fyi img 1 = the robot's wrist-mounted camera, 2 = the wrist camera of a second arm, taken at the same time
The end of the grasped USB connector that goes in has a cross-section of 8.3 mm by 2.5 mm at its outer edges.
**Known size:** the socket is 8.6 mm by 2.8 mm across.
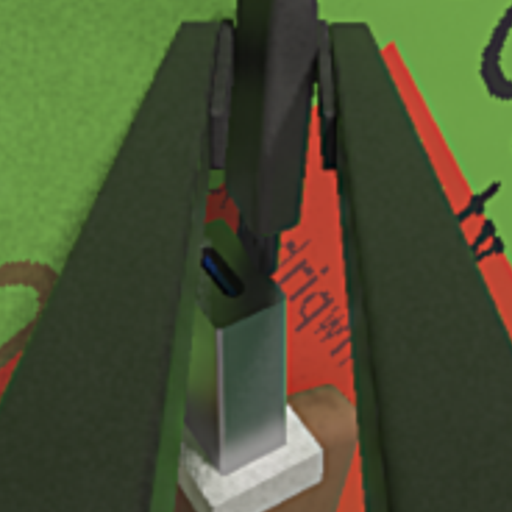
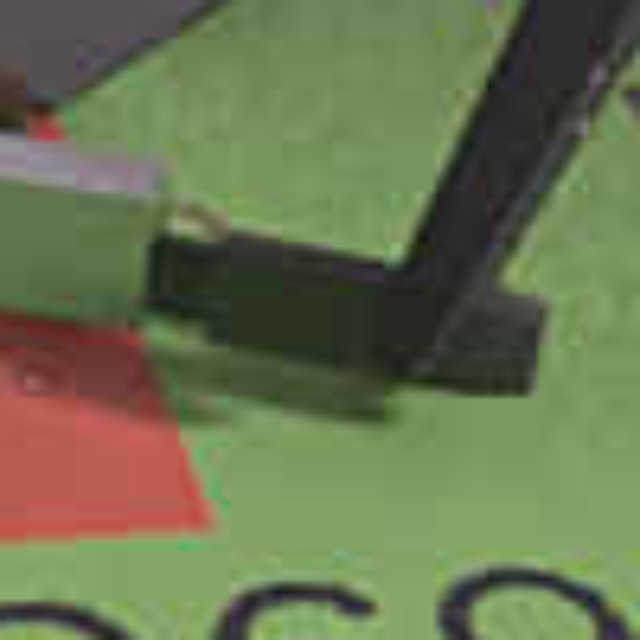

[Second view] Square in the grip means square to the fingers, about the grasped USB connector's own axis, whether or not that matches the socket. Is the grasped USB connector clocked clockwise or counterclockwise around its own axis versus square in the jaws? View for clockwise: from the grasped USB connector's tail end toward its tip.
counterclockwise

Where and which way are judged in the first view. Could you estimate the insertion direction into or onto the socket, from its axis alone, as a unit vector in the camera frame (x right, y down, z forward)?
[0.01, 0.86, 0.50]

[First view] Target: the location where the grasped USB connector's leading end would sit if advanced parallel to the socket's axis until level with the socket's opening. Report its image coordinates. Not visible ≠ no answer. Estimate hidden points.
[257, 254]

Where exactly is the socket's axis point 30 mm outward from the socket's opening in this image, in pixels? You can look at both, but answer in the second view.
[462, 296]

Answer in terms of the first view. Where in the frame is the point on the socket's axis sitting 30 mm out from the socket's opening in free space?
[212, 57]

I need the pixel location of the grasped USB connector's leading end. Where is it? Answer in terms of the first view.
[257, 252]

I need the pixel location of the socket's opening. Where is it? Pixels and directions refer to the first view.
[219, 271]

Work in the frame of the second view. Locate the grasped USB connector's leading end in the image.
[148, 270]

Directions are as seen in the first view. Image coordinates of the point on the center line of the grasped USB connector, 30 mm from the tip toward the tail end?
[276, 33]

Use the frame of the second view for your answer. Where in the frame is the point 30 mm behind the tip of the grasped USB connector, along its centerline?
[454, 333]

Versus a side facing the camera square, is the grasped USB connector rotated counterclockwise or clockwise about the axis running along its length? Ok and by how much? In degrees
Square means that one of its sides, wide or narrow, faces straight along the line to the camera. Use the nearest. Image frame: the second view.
Can't tell exactly from this view: somewhere between 4° counterclockwise and 39° counterclockwise. A closer look or another angle would help.

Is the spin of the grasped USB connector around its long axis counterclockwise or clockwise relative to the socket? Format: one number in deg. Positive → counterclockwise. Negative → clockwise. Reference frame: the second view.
-8

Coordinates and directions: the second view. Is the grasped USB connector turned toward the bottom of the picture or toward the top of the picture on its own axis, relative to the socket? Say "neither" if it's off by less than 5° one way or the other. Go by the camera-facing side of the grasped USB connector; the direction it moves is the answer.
up

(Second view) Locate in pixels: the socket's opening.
[157, 247]

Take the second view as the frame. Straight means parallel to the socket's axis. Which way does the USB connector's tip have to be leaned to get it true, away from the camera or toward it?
Toward

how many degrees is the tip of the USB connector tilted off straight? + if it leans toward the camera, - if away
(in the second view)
-5°

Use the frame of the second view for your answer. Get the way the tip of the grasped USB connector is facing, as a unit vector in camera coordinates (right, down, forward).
[-0.94, -0.22, 0.26]

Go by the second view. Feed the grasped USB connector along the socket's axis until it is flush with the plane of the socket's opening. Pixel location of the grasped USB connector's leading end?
[145, 269]

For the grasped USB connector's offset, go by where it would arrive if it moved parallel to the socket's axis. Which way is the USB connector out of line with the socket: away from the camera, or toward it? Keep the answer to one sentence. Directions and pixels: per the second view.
It is out of line toward the camera.

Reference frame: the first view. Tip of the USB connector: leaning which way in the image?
Left

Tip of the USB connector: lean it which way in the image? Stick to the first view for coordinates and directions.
Right

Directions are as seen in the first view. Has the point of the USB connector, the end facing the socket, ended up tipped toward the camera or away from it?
Toward the camera
